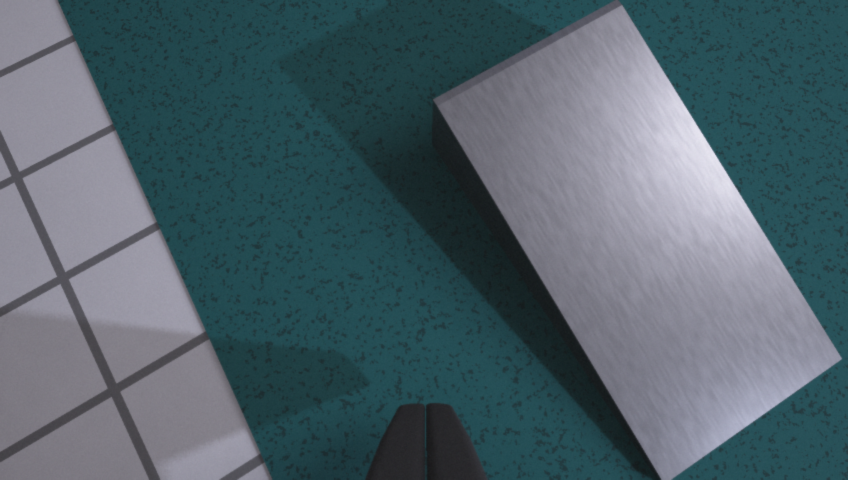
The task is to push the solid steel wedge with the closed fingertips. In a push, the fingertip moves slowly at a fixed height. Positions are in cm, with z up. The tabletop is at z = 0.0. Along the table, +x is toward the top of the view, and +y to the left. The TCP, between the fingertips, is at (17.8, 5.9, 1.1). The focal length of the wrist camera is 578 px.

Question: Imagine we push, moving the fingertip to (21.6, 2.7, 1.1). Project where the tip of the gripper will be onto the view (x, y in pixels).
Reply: (559, 245)

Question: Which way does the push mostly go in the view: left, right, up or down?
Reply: up

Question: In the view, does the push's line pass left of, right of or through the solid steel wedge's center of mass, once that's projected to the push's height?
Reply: Through it

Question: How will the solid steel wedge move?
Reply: It slides along with almost no turn.

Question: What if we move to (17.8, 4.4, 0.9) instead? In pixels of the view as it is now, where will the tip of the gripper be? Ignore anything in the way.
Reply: (491, 411)
